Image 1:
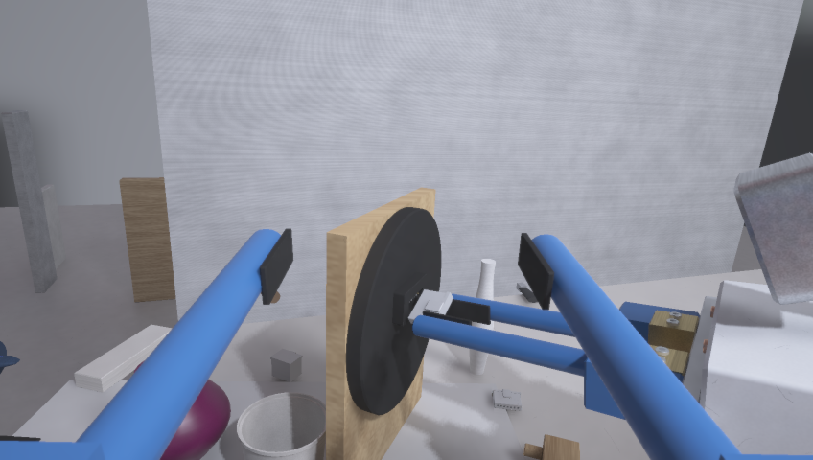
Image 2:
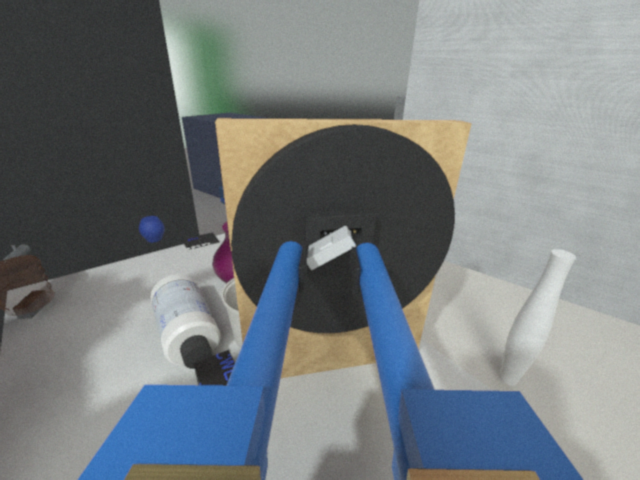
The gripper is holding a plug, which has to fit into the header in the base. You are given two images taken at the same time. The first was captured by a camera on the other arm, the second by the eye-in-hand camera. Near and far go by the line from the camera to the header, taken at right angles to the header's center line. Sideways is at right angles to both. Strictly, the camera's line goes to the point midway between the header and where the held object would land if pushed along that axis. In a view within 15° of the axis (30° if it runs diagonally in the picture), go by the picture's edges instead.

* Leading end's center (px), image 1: (417, 306)
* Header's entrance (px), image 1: (415, 298)
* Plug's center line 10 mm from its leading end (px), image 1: (432, 309)
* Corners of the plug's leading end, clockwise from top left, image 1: (424, 289), (427, 294), (410, 323), (407, 318)
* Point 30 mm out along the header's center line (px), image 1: (467, 310)
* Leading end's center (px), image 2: (329, 240)
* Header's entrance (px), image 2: (341, 234)
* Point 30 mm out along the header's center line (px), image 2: (360, 266)
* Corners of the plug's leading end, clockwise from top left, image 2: (308, 246), (345, 225), (351, 233), (314, 254)
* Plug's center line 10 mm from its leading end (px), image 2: (329, 247)
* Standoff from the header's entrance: 3.6 mm
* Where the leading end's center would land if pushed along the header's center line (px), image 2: (328, 236)
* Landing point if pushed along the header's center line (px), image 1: (411, 304)
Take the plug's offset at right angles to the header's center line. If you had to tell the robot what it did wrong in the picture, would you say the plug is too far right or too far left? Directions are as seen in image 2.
I'd say it's too far left.
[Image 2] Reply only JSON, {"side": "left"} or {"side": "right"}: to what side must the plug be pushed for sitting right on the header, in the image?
{"side": "right"}
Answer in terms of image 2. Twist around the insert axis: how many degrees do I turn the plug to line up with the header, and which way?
31.7°, clockwise
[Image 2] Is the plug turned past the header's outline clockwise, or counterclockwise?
counterclockwise
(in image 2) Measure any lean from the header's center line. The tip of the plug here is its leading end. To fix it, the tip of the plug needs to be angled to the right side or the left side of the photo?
It needs to be angled to the left side.
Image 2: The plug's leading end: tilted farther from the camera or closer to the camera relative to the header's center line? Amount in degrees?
13.2° farther
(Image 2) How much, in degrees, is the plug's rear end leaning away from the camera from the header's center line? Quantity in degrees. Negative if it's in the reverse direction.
-13.2
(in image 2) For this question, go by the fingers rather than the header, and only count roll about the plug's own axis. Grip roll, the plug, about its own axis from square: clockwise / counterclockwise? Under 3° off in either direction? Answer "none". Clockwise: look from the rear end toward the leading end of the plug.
Counterclockwise
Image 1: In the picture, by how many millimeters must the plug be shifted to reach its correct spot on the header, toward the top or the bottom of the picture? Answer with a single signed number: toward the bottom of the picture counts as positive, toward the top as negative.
-3.7 mm
